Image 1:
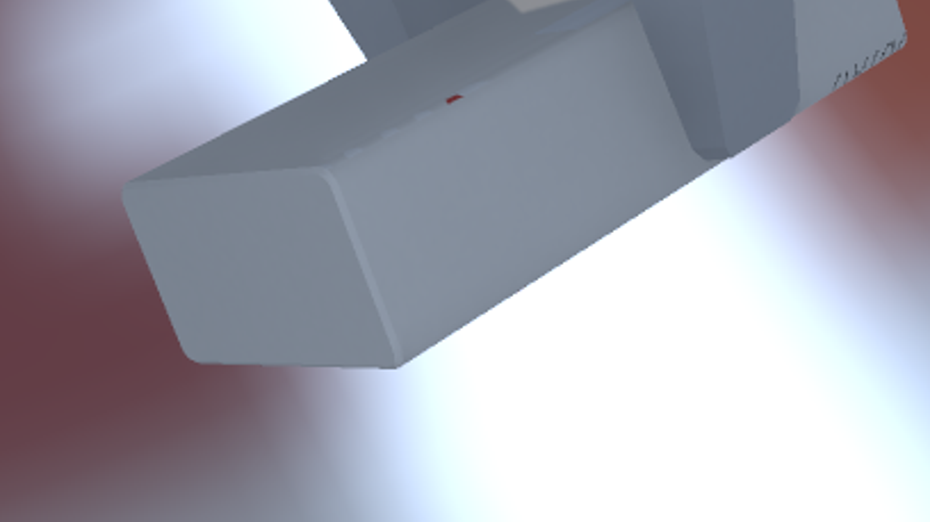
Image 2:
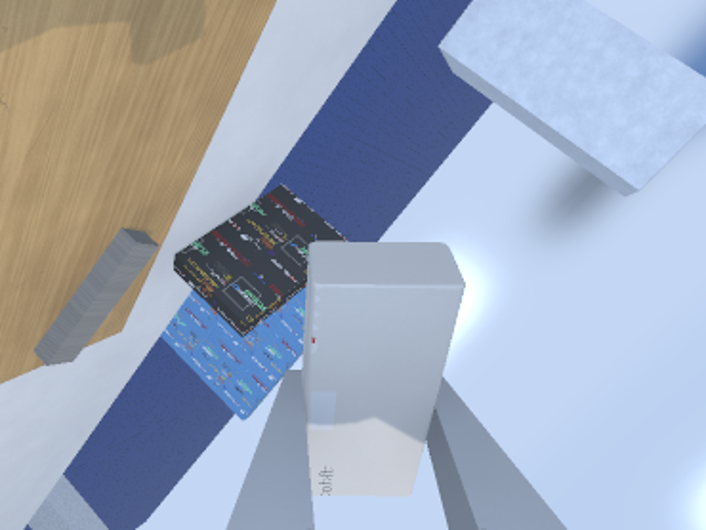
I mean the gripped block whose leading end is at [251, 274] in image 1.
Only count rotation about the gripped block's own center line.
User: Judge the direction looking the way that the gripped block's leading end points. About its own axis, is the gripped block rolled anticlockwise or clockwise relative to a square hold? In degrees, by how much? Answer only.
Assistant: Anticlockwise, 1°
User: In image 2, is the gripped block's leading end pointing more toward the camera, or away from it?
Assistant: Toward
